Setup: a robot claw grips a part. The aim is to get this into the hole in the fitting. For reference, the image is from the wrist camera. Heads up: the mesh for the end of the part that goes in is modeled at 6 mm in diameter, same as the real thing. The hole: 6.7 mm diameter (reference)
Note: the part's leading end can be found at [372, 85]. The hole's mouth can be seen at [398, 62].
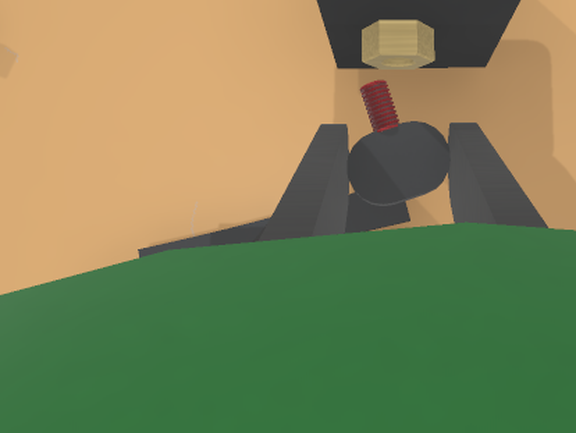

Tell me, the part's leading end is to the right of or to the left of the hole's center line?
Left

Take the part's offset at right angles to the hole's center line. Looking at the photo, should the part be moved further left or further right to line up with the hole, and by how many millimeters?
Further right, 5.3 mm

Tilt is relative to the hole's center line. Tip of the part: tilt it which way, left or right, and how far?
17° to the right

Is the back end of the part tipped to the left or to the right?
right

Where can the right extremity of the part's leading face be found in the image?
[386, 81]

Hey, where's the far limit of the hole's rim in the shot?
[397, 66]

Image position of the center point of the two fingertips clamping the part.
[398, 154]

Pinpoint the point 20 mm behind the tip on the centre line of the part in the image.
[403, 177]

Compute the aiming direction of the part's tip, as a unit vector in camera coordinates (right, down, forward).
[-0.31, -0.92, 0.26]

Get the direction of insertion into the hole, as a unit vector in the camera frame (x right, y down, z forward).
[-0.01, -0.98, 0.21]

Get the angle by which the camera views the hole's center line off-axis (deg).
76 degrees

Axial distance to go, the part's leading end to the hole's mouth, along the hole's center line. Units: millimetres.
5.1 mm

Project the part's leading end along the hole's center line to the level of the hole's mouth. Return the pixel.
[372, 61]

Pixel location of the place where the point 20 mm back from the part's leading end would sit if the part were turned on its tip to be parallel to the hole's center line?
[373, 183]
